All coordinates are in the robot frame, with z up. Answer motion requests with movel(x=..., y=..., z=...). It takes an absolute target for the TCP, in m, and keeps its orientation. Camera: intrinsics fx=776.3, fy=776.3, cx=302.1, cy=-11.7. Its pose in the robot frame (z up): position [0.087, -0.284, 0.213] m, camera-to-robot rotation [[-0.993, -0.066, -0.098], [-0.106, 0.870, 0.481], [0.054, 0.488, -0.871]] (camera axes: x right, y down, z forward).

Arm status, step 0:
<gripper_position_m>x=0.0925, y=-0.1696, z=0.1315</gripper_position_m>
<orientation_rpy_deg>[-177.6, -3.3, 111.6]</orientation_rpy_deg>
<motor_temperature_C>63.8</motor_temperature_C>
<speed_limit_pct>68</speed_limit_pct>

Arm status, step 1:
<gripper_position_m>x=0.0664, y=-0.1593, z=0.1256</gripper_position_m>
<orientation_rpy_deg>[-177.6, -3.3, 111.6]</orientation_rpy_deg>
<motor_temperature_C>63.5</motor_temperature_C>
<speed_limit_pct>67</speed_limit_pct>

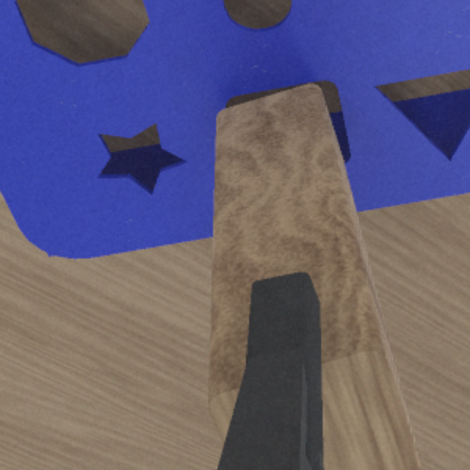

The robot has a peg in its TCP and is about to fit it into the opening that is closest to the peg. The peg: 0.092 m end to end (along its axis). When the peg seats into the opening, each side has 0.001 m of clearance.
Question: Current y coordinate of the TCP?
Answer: -0.1593
